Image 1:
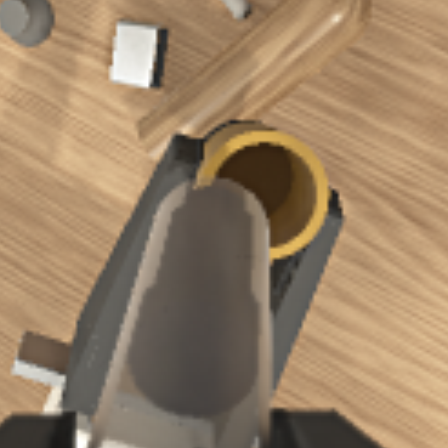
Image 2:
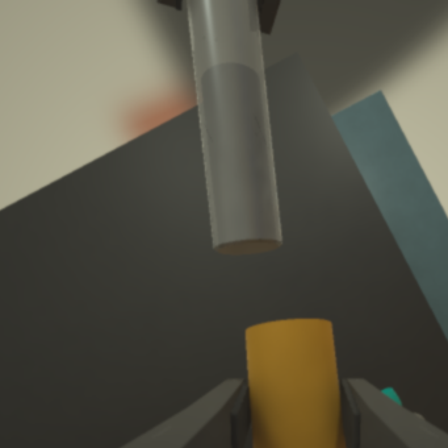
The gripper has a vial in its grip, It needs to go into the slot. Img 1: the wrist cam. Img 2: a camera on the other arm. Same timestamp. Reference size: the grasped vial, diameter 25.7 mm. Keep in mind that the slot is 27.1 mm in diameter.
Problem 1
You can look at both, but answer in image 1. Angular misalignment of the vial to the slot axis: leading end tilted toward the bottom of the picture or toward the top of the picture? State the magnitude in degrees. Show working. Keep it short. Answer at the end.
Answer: Leading end at [211, 230]
50 mm back along its center line: [197, 328]
If it were straight, that would be at [223, 273]
The difference has a component of 56.2 px toward the bottom of the picture
At about 5.59 px/mm, that's 56.2 / 5.59 = 10.1 mm
Its rear end leans asin(10.1 / 50) = 12° that way, so its leading end points toward the top of the picture
Final answer: up, 12 degrees
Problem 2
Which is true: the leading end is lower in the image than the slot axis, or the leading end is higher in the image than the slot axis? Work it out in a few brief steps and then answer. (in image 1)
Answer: Leading end at [211, 230], slot at [263, 196]
Gap along the axis ≈ 29.8 mm
Pushed straight in, it lands at [206, 212]
Its miss has a component of 16.5 px toward the bottom of the picture
Scale that way ≈ 3.92 px/mm
Offset = 16.5 / 3.92 = 4.2 mm
Final answer: lower
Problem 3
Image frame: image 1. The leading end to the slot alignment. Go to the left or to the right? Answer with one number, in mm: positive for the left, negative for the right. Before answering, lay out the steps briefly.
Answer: Leading end at [211, 230], slot at [263, 196]
Gap along the axis ≈ 29.8 mm
Pushed straight in, it lands at [206, 212]
Its miss has a component of 57.5 px to the left
Scale that way ≈ 3.95 px/mm
Offset = 57.5 / 3.95 = 14.6 mm
Final answer: -14.6
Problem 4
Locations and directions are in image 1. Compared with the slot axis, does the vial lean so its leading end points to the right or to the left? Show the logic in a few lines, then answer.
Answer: Leading end at [211, 230]
50 mm back along its center line: [197, 328]
If it were straight, that would be at [223, 273]
The difference has a component of 25.2 px to the left
At about 5.71 px/mm, that's 25.2 / 5.71 = 4.4 mm
Its rear end leans asin(4.4 / 50) = 5° that way, so its leading end points to the right
Final answer: right
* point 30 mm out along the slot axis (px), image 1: [276, 211]
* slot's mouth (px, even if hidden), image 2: [288, 328]
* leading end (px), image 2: [248, 249]
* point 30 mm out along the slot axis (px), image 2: [281, 254]
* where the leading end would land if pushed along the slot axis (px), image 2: [254, 326]
